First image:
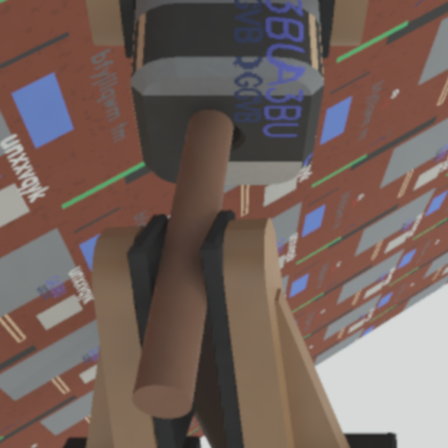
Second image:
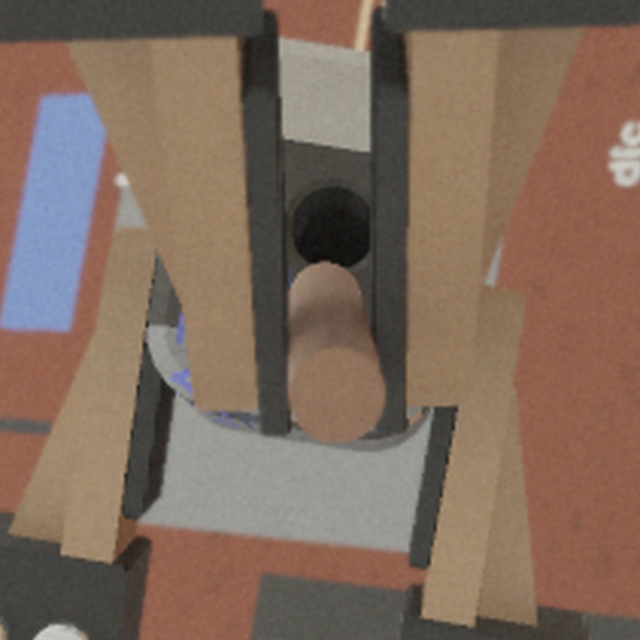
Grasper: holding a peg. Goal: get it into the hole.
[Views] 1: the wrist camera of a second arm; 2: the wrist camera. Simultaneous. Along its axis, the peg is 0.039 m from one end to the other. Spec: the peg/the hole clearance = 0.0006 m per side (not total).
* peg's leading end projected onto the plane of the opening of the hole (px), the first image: [211, 113]
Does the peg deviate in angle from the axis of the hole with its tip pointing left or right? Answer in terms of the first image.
right
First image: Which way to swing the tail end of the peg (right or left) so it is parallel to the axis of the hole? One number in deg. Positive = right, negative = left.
6
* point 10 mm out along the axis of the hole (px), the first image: [214, 206]
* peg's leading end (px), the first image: [211, 126]
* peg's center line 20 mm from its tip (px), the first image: [189, 248]
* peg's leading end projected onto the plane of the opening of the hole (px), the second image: [325, 302]
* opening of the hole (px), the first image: [215, 137]
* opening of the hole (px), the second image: [333, 227]
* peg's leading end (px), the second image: [325, 298]
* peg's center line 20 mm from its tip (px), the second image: [330, 341]
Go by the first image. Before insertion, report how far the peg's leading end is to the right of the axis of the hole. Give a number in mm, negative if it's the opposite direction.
-1
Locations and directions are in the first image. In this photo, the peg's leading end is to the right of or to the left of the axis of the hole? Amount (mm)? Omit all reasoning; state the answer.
1 mm left
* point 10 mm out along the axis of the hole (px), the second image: [328, 199]
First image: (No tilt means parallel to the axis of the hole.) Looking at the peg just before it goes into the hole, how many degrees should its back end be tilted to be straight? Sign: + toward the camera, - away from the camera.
-17°
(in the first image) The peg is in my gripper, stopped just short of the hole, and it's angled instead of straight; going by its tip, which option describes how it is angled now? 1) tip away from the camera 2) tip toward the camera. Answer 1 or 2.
1
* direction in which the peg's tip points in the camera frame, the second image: [0.00, -0.30, 0.96]
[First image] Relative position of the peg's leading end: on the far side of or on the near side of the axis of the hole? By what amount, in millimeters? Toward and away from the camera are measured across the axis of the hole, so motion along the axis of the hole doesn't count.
6 mm to the near side
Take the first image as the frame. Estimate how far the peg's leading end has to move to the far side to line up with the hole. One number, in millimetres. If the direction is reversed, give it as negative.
6
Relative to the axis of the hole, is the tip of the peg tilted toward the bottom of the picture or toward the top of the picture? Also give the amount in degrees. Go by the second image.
17° up
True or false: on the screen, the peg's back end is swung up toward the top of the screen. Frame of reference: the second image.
False
